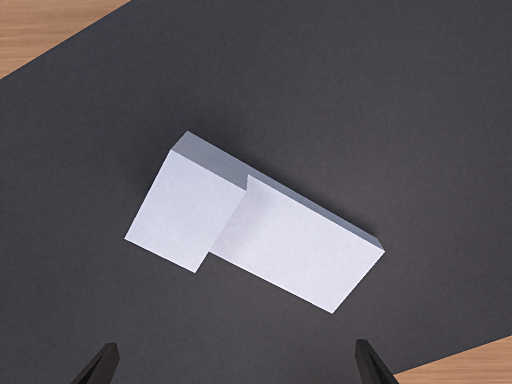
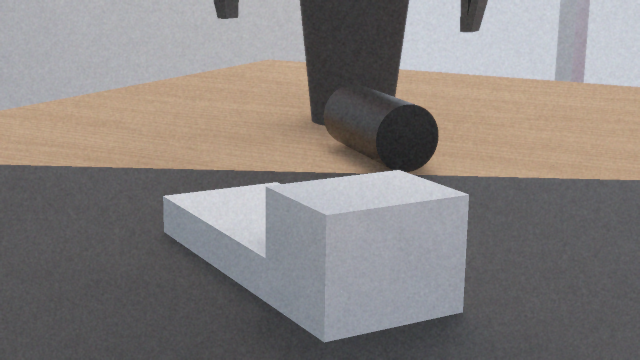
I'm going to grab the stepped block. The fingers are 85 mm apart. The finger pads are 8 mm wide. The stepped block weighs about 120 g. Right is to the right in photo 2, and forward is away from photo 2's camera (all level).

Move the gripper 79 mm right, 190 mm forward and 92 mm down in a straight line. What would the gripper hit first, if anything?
The rod
